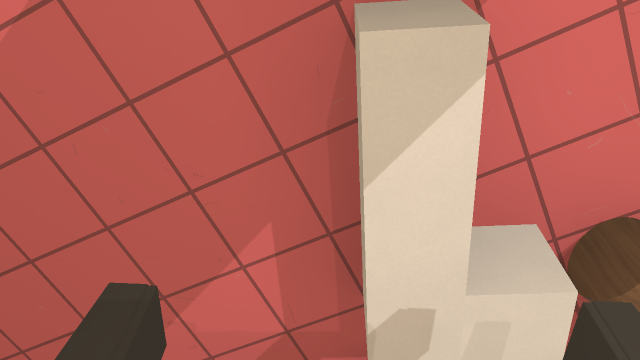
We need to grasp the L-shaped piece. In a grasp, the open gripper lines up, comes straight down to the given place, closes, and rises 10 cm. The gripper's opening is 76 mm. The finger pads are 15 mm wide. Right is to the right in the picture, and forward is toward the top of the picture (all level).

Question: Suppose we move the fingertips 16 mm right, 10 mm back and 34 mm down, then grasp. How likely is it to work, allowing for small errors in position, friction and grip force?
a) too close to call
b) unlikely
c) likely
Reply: a
